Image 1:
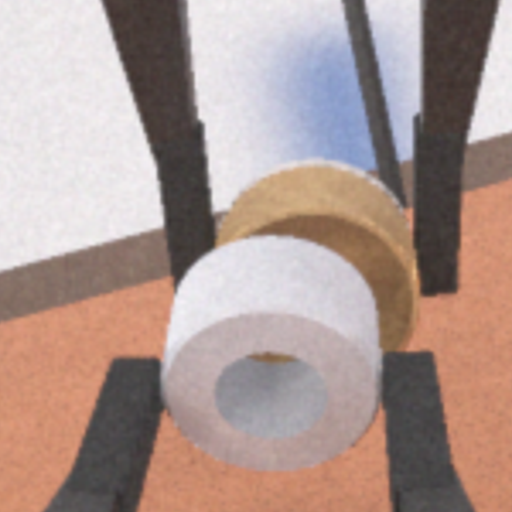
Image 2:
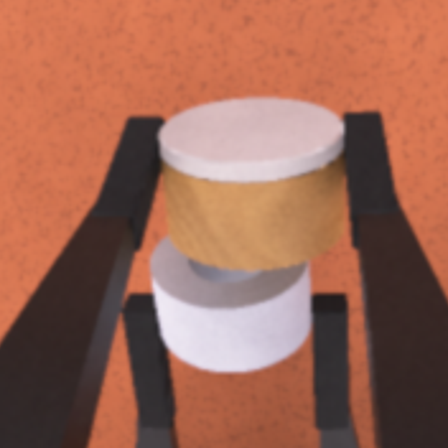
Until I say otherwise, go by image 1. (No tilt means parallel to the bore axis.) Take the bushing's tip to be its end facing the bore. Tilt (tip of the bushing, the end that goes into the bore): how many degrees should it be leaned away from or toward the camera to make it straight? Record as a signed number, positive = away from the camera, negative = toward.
7°

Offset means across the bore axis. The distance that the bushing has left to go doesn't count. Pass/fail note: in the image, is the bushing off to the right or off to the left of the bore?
Off to the left

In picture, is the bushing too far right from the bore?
No

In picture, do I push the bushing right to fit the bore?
Yes
